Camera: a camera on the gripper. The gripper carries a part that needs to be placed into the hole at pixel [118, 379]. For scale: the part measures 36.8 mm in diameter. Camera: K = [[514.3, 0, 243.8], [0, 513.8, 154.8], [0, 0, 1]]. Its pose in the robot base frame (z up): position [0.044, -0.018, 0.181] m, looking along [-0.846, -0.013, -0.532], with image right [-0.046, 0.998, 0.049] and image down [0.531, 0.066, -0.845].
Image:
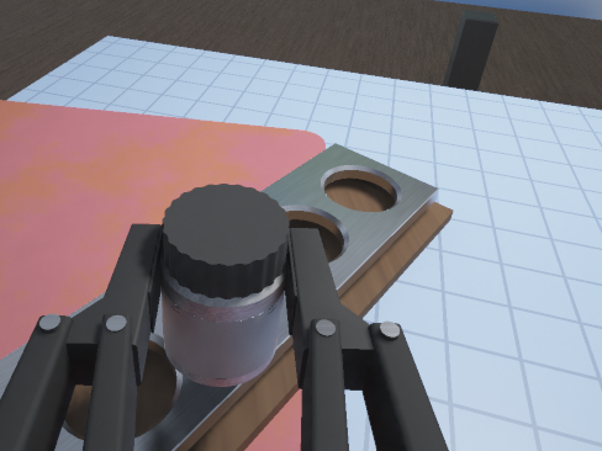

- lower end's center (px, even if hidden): [220, 339]
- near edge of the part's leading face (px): [227, 384]
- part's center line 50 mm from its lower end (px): [226, 220]
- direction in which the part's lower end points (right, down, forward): [-0.06, 0.84, 0.53]
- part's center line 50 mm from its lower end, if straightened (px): [224, 220]
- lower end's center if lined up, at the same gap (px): [113, 345]
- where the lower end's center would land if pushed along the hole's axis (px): [219, 372]
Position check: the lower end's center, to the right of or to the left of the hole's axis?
right
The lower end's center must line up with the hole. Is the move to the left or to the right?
left
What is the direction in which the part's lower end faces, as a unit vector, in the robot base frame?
[0.00, -0.01, -1.00]
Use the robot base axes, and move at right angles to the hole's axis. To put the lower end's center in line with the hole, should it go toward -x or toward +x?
+x
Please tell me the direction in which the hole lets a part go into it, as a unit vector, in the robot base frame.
[0.00, 0.00, -1.00]
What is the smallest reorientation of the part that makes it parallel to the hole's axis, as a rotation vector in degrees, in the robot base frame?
[0, 0, 0]
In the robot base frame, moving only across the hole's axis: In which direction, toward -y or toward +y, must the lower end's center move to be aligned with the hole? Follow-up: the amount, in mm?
-y, 33.7 mm
